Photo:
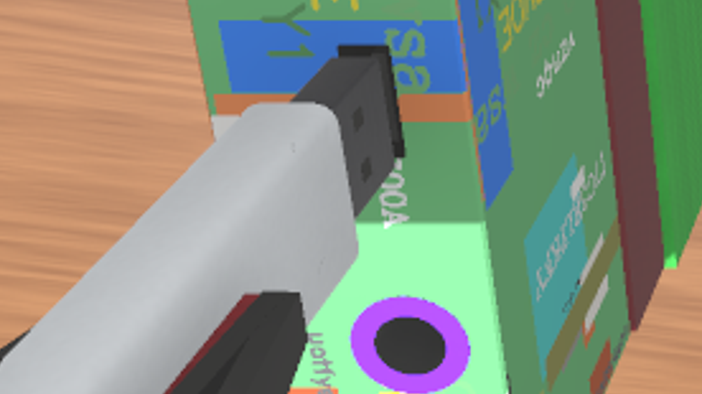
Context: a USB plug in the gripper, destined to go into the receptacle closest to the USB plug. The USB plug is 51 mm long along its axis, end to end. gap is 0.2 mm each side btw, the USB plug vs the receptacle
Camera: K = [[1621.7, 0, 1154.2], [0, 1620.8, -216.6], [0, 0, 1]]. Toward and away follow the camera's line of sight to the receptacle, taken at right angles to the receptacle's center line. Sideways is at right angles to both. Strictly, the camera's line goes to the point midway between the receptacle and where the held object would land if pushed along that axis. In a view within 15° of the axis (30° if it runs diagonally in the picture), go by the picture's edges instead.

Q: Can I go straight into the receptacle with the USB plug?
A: Yes. It's lined up and straight, so push it straight in.
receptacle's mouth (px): (372, 102)
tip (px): (364, 112)
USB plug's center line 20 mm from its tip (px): (259, 236)
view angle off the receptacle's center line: 37°
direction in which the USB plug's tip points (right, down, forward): [-0.03, -0.32, 0.95]
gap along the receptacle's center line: 1.7 mm
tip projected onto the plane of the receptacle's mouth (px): (372, 102)
